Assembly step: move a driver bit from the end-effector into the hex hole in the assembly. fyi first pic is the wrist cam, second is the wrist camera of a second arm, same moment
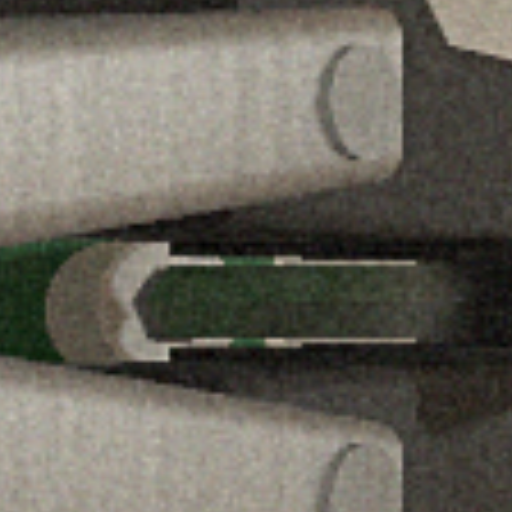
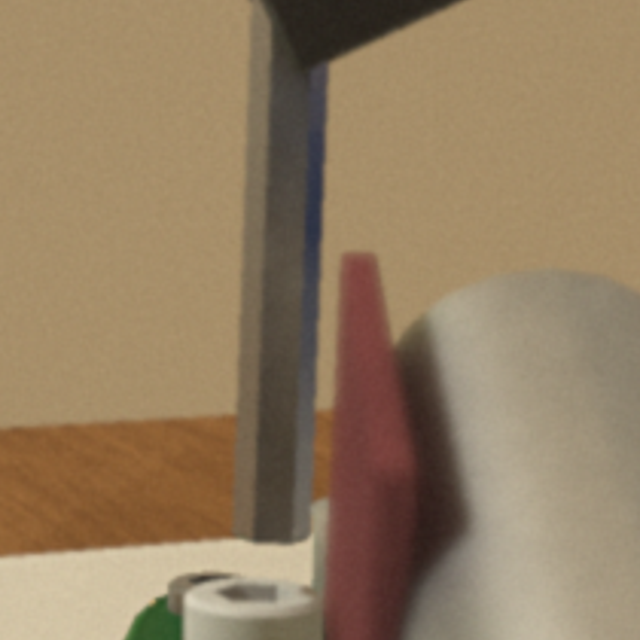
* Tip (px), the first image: (184, 301)
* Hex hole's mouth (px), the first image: (172, 306)
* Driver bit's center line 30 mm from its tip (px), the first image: (465, 301)
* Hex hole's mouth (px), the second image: (253, 593)
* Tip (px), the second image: (271, 539)
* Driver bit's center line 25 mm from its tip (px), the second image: (286, 120)
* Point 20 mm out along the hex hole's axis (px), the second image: (258, 262)
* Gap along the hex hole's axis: 3.3 mm
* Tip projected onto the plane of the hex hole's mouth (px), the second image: (270, 593)
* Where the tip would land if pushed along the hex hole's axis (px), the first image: (156, 304)
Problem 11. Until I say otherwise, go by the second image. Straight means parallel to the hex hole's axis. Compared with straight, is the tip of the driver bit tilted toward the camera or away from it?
The tip is tilted 3° toward the camera.
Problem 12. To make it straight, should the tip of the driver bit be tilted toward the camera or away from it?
The tip should be tilted 3° away from the camera.
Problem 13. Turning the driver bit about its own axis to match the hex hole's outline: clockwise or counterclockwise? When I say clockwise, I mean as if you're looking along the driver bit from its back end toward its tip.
Clockwise
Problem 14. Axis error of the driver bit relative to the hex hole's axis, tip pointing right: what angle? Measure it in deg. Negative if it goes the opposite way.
-1
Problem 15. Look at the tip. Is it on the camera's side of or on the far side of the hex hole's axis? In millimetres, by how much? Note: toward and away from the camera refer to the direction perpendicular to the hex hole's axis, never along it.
Camera's side, 0.1 mm
